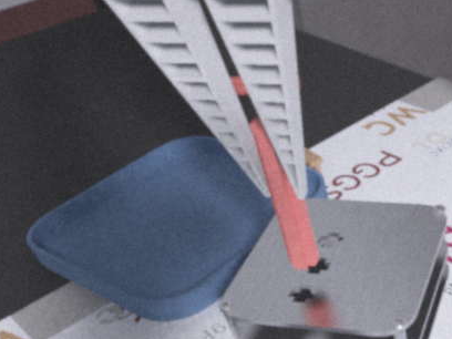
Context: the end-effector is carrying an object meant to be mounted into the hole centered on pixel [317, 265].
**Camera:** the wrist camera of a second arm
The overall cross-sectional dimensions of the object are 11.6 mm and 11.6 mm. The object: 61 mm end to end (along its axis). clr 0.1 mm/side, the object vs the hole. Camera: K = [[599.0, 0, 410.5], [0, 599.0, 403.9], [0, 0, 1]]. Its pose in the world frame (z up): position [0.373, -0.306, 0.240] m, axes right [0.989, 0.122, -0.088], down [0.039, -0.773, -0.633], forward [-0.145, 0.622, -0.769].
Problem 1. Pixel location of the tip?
[305, 260]
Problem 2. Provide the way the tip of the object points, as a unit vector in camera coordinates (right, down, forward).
[0.08, 0.63, 0.77]
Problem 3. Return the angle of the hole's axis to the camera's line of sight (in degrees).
54
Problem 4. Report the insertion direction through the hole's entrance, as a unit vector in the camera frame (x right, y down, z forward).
[0.09, 0.63, 0.77]
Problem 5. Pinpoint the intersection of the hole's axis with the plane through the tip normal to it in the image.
[312, 245]
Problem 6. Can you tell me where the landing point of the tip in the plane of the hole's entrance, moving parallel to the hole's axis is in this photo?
[310, 280]
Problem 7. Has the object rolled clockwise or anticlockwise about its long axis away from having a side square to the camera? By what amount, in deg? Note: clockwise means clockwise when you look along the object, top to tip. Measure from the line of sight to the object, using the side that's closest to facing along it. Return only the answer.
30 degrees clockwise
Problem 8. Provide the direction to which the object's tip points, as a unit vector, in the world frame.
[0.00, 0.00, -1.00]
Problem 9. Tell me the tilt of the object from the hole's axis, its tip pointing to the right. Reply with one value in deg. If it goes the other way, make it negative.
0
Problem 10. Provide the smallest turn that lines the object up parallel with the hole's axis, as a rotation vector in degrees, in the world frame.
[0, 0, 0]
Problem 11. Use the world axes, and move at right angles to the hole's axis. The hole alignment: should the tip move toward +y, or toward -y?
+y
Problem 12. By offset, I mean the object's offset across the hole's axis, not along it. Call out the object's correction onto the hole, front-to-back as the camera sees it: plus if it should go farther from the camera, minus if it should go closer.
+10.0 mm
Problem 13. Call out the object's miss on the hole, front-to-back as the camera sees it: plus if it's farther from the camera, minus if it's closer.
-10.0 mm
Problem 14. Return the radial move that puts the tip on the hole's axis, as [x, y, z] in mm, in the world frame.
[0.6, 11.1, 0.0]
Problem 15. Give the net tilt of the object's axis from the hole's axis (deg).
0
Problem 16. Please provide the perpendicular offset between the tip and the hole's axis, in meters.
0.0111
